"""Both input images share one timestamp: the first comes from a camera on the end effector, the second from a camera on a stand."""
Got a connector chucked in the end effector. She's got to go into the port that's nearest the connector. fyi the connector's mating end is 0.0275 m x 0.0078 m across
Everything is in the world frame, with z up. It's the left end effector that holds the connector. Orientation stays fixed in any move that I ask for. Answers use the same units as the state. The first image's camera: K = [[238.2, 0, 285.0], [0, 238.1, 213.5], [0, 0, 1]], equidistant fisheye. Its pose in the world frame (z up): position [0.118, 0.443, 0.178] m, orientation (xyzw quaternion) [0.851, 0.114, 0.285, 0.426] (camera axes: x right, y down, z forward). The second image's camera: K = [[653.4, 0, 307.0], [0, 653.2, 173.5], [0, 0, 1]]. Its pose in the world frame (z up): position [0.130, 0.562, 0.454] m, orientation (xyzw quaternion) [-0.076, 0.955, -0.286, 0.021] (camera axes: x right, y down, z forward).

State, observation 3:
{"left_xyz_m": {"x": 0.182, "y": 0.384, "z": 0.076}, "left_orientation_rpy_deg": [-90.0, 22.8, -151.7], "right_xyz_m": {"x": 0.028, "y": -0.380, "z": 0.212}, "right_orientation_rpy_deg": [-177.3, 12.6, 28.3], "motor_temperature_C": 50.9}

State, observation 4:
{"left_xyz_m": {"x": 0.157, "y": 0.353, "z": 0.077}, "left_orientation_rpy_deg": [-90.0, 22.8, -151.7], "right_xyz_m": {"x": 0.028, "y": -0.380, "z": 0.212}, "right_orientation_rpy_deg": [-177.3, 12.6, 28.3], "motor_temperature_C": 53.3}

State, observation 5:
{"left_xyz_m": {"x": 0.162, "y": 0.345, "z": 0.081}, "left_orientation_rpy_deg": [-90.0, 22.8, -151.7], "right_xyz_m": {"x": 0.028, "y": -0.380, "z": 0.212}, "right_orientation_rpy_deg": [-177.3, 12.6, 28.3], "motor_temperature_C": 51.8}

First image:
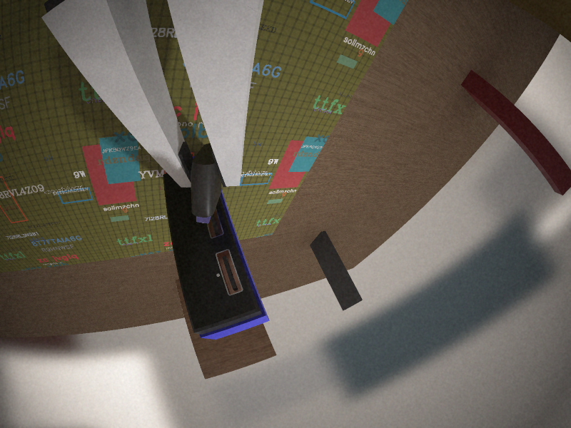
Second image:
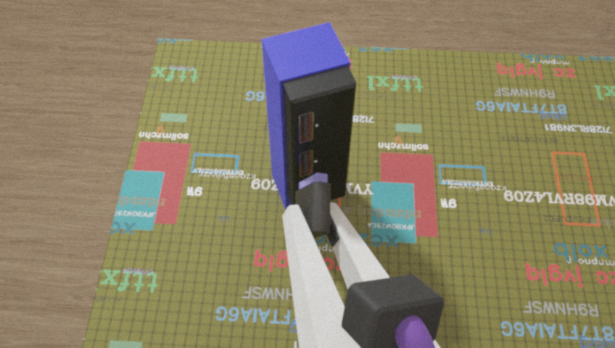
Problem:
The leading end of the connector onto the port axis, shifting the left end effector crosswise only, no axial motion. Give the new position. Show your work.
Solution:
Now at {"x": 0.162, "y": 0.345, "z": 0.081}
Move by {"x": 0.000, "y": 0.000, "z": -0.001}
x: 0.162 + 0.000 = 0.162
y: 0.345 + 0.000 = 0.345
z: 0.081 - 0.001 = 0.080
=> {"x": 0.162, "y": 0.345, "z": 0.080}

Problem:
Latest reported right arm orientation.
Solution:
[-177.3, 12.6, 28.3]
